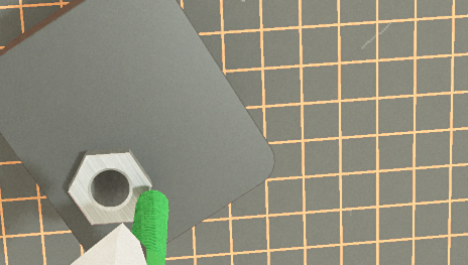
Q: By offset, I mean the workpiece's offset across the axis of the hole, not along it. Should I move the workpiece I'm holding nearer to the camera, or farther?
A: I should move it nearer.
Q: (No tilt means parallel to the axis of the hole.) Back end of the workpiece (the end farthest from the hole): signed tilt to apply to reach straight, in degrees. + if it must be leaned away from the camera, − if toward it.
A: -5°
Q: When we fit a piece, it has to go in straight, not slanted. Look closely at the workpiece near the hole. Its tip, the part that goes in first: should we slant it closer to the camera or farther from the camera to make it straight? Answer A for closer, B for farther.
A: B
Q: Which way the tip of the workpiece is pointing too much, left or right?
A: It points too much to the right.
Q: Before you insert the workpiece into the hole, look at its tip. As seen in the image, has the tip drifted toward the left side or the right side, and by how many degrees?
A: The right side, 7 degrees
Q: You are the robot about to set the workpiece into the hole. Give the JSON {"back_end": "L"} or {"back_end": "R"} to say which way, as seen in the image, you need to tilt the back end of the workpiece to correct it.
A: {"back_end": "R"}
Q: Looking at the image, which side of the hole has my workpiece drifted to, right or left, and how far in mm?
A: Right, 9.8 mm
